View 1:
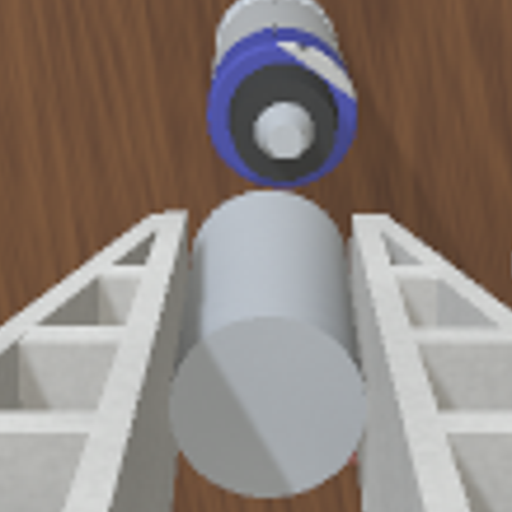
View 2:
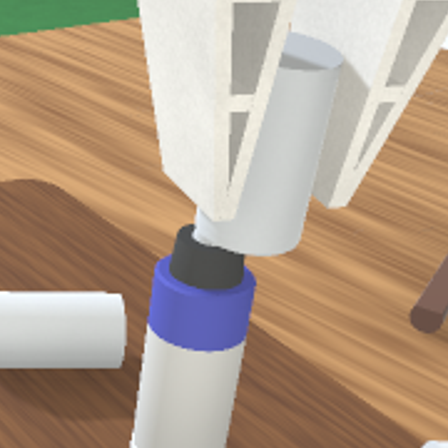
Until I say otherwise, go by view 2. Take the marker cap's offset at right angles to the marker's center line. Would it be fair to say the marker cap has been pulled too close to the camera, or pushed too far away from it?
pulled

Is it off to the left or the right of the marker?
right

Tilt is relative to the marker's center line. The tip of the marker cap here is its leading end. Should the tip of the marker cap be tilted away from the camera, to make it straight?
No

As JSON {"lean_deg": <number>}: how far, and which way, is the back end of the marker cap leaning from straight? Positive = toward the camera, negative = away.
{"lean_deg": 3}
